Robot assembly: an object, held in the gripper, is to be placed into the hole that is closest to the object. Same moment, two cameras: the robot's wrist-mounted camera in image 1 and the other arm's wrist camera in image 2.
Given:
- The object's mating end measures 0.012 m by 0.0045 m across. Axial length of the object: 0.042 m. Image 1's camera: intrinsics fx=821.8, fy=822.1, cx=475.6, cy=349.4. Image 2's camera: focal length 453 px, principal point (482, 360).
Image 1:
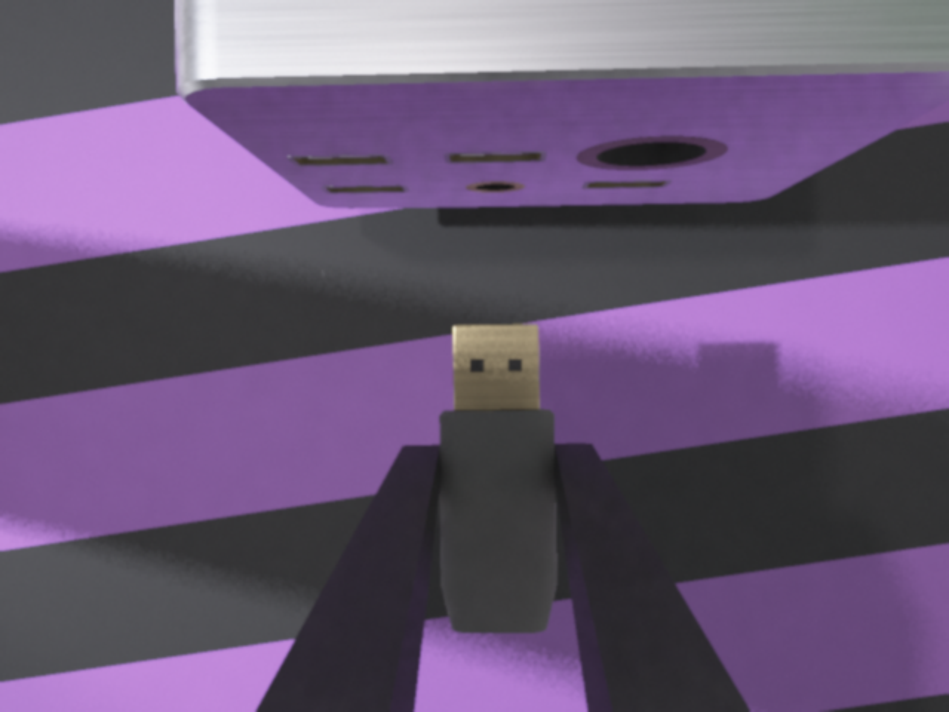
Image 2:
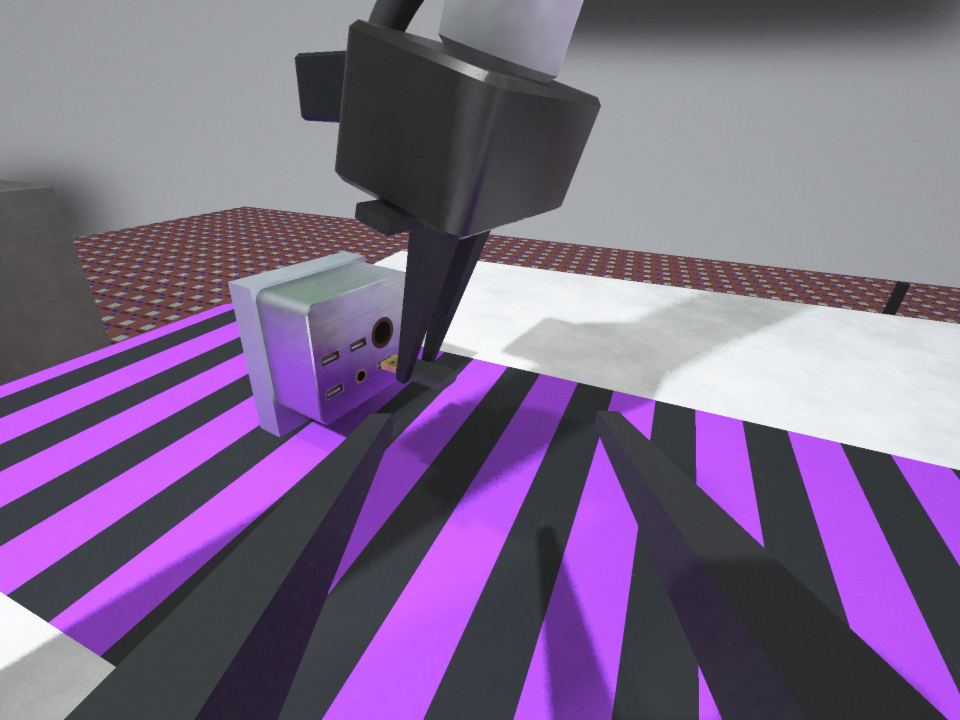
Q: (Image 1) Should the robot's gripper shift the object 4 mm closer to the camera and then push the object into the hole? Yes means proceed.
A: No. Tilt the object's rear end 2.3° farther from the camera, pivoting on its tip. Then make that move, and push it straight in.
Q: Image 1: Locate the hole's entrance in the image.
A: (495, 157)
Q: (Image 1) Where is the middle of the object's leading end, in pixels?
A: (495, 325)
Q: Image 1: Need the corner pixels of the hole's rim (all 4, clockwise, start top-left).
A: (448, 154), (541, 152), (539, 160), (450, 162)
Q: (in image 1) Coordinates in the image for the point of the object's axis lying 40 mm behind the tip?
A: (499, 609)
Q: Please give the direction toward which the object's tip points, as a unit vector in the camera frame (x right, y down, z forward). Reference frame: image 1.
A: [-0.01, -1.00, 0.03]
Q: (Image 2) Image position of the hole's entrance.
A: (358, 344)
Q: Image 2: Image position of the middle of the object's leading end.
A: (388, 361)
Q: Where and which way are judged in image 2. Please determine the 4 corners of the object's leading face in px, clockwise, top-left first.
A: (380, 362), (394, 354), (395, 361), (381, 369)
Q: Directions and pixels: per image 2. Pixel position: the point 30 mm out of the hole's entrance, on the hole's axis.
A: (398, 358)
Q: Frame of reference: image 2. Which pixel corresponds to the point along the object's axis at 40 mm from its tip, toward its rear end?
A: (446, 379)
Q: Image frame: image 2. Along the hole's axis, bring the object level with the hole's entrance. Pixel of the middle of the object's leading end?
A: (358, 351)
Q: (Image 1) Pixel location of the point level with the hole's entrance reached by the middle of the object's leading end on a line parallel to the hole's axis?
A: (493, 164)
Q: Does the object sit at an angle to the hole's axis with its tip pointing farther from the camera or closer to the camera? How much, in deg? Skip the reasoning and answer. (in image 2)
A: Farther, 1.4°
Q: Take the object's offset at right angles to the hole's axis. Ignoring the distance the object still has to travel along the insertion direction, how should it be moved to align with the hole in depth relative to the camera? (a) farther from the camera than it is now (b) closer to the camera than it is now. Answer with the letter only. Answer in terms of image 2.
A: b
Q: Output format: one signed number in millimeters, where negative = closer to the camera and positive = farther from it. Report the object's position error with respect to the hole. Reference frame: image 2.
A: 2
